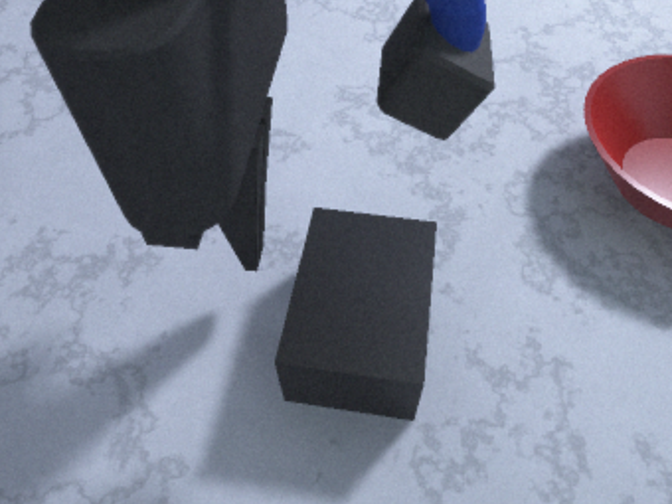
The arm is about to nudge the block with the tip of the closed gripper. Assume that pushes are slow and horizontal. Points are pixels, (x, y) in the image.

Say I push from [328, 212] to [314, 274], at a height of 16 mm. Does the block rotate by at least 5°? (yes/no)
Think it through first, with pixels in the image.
In the image, it goes mostly down.
The center of mass is at [361, 310].
The push's line passes left of the center of mass.
Pushing down, left of the center of mass, turns it counterclockwise.
Answer: yes
